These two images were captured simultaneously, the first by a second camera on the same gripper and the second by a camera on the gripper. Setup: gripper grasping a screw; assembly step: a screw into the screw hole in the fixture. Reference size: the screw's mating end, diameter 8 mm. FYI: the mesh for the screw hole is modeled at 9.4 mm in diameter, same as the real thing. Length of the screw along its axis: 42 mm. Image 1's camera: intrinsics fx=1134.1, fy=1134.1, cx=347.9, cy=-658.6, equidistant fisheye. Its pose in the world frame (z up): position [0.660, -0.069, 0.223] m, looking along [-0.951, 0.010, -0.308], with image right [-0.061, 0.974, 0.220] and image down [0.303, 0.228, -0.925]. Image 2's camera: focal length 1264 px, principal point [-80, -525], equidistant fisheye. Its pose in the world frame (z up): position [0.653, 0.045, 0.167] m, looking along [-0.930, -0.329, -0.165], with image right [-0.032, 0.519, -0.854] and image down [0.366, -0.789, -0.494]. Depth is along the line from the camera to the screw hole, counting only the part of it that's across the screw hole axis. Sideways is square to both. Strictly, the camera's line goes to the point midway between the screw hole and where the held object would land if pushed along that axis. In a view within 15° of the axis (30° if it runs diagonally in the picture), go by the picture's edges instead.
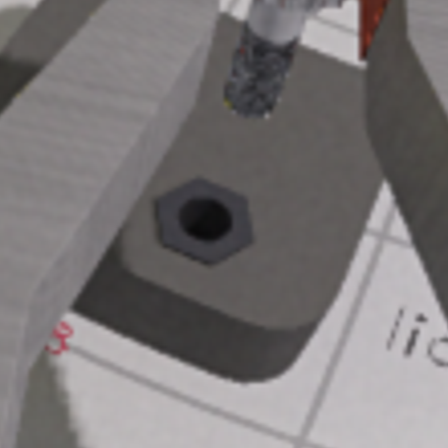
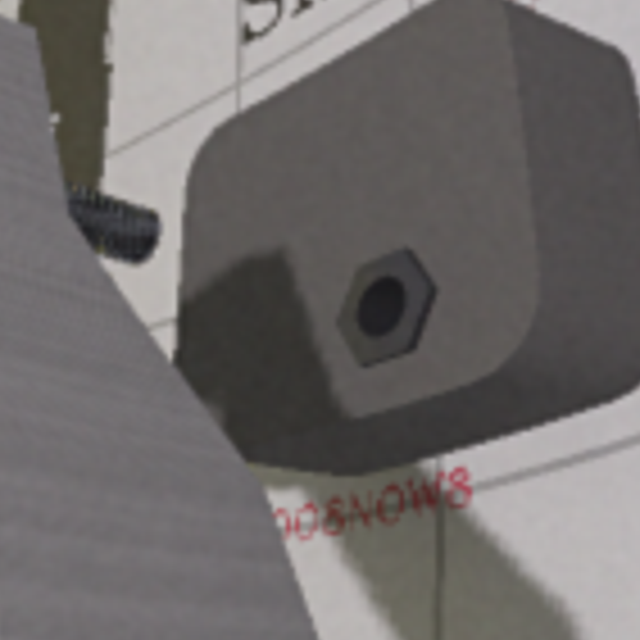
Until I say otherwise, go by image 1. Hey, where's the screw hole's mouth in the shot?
[205, 219]
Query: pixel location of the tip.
[249, 98]
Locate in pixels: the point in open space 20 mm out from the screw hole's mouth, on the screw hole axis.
[222, 168]
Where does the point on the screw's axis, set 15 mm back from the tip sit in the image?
[267, 43]
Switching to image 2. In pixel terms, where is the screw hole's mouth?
[381, 306]
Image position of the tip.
[144, 238]
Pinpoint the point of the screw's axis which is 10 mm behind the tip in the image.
[77, 217]
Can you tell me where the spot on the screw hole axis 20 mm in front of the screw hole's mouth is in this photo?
[276, 280]
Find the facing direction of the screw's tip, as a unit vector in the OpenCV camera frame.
[0.85, 0.49, 0.16]
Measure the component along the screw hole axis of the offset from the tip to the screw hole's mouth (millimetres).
42.4
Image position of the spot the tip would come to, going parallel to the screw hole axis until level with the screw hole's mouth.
[383, 303]
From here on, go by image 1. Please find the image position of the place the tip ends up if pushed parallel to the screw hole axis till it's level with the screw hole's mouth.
[208, 218]
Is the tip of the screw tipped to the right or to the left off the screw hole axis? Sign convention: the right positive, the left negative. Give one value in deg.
-0.1
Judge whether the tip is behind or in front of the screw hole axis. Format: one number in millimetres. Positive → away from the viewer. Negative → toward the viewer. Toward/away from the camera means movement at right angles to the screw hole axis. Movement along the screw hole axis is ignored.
0.3
